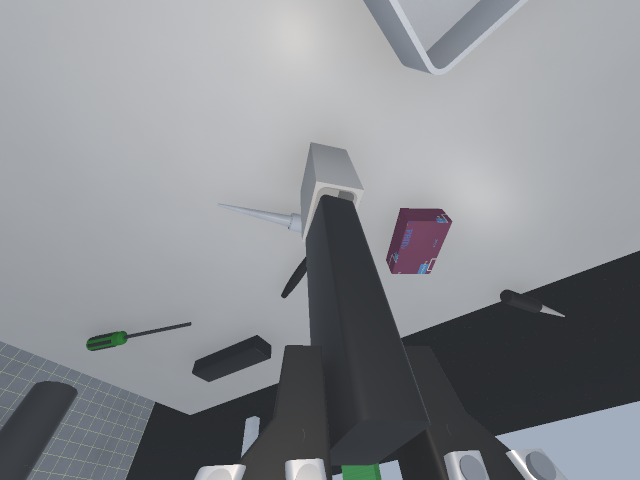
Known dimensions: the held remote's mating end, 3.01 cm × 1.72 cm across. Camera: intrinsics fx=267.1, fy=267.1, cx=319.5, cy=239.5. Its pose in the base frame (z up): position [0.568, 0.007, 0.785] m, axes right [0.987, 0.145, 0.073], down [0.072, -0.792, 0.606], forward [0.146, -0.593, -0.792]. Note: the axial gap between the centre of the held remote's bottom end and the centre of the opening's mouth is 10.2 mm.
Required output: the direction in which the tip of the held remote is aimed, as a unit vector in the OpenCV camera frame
[-0.07, -0.61, 0.79]
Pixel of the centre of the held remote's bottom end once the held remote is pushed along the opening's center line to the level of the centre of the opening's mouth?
(326, 212)
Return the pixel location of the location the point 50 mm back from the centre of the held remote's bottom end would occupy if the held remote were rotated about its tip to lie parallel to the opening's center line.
(342, 300)
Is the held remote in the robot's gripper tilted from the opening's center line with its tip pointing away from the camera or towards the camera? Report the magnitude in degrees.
0°
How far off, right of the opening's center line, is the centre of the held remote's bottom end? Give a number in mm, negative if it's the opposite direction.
-1.8
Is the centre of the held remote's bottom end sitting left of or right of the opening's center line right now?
left
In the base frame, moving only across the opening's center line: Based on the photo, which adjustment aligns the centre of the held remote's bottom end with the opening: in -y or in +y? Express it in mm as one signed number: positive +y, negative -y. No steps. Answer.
-2.8
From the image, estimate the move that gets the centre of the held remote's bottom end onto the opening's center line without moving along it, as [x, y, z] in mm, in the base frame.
[2.9, -2.8, 0.0]
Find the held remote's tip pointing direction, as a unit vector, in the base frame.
[0.00, 0.00, -1.00]
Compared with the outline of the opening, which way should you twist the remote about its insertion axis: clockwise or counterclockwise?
Twist it counterclockwise.
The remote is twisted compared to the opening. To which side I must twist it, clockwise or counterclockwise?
Counterclockwise
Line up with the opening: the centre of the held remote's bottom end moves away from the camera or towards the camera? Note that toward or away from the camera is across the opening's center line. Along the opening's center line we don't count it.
away
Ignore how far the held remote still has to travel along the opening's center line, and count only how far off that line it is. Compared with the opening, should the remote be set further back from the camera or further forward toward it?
Further back
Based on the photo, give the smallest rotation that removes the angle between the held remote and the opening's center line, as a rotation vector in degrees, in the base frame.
[0, 0, 0]
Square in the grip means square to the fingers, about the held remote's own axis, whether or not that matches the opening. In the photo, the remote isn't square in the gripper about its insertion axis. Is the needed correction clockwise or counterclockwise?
Counterclockwise
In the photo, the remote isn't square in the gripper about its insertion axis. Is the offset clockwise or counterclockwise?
Clockwise
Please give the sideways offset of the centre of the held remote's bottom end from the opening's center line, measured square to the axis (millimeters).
4.0 mm
